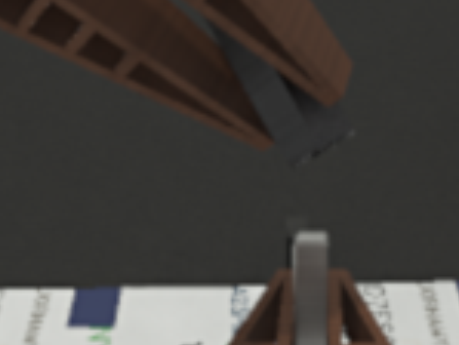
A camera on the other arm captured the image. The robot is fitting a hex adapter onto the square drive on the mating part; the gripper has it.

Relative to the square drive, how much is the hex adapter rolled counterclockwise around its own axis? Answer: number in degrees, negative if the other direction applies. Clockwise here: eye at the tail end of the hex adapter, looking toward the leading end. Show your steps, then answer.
Across its leading end, its midline runs from (296, 166) to (352, 131)
Matched to the square drive, that would run from (289, 169) to (357, 130)
So it's rolled about 30° clockwise
So: -30

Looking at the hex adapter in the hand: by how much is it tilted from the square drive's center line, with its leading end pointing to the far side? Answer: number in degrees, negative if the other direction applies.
-13

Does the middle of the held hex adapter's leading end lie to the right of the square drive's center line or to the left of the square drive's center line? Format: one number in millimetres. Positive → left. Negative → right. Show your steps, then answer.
Leading end at (323, 149), square drive at (311, 236)
Gap along the axis ≈ 16.3 mm
Pushed straight on, it lands at (323, 236)
Its miss has a component of 12.3 px right
Scale that way ≈ 5.41 px/mm
Offset = 12.3 / 5.41 = 2.3 mm
So: -2.3

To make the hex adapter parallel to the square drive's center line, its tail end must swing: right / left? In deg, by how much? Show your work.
Leading end at (323, 149)
10 mm back along its center line: (296, 101)
If it were straight, that would be at (323, 94)
The difference has a component of 27.7 px left
At about 5.59 px/mm, that's 27.7 / 5.59 = 5.0 mm
Its tail end leans asin(5.0 / 10) = 30° that way, so its leading end points right
So: right, 30°

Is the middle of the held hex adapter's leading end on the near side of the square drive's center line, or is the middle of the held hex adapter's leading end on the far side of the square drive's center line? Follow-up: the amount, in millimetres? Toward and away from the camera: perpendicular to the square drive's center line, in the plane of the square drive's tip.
near side, 0.5 mm
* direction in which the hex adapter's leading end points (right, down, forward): [0.50, 0.87, 0.03]
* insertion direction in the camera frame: [0.00, 0.97, 0.26]
